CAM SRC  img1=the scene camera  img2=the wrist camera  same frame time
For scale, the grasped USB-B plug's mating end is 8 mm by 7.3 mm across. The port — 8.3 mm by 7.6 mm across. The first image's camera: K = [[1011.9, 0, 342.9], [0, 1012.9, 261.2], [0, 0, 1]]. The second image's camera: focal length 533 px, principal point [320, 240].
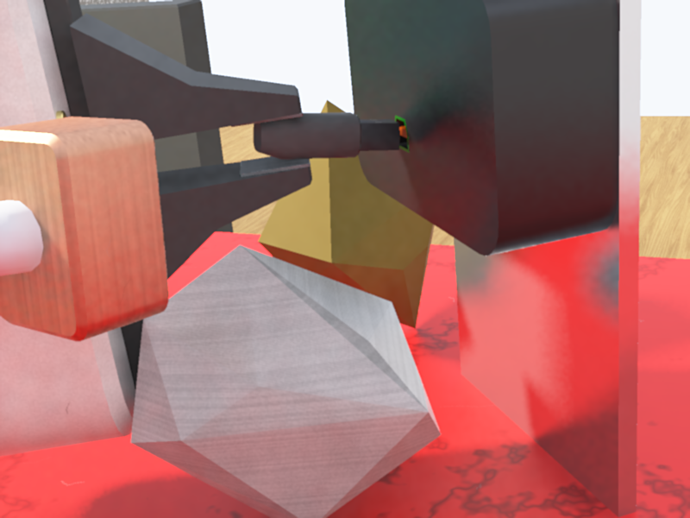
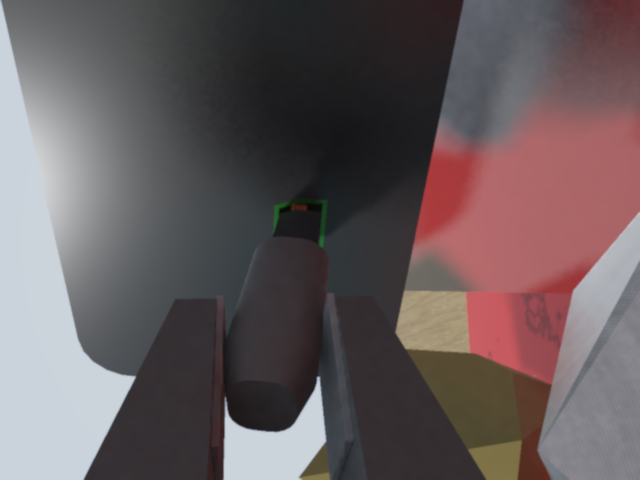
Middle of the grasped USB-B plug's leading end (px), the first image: [394, 134]
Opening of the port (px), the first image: [401, 133]
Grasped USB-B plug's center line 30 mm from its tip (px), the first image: [290, 135]
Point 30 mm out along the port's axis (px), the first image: [297, 151]
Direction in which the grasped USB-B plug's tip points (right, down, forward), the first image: [0.94, -0.06, 0.34]
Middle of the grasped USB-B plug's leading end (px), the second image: [299, 229]
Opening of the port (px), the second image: [299, 223]
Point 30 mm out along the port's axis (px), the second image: [308, 342]
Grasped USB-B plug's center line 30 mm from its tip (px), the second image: [274, 349]
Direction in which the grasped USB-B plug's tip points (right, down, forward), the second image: [0.08, -0.53, 0.85]
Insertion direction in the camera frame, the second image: [-0.07, -0.54, 0.84]
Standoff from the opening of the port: 1.9 mm
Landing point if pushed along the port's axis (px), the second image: [299, 223]
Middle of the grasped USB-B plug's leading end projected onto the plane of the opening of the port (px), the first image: [401, 133]
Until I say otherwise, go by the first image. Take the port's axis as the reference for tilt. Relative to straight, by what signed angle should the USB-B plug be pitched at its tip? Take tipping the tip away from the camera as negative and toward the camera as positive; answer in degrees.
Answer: +2.7°
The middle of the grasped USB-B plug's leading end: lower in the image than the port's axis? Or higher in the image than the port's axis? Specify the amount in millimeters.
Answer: Higher, 0.1 mm
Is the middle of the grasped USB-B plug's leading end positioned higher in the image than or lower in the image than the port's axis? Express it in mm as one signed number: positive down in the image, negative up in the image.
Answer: -0.1
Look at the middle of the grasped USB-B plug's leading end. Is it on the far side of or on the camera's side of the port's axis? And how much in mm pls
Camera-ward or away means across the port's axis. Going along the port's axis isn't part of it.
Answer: Far side, 0.1 mm
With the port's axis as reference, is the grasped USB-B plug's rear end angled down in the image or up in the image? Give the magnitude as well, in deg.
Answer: Up, 8.1 degrees
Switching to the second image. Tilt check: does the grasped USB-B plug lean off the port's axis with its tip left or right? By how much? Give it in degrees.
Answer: Right, 8.4 degrees
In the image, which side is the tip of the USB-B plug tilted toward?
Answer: Right
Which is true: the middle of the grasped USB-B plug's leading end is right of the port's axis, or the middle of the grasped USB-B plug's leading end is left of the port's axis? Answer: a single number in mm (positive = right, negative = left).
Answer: -0.1
